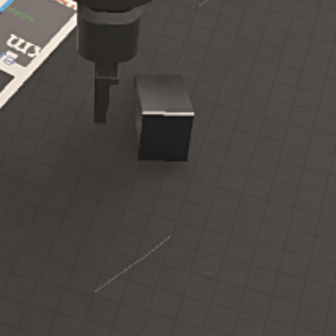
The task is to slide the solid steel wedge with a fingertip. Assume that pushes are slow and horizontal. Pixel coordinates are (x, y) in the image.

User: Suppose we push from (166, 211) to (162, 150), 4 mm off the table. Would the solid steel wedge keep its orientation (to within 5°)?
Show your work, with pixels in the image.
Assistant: In the image, it goes mostly up.
The center of mass is at (162, 114). Projected to the push's height, it's at (161, 125).
The push's line passes through the center of mass.
Pushing up, through the center of mass, slides it with almost no turn.
Answer: Yes
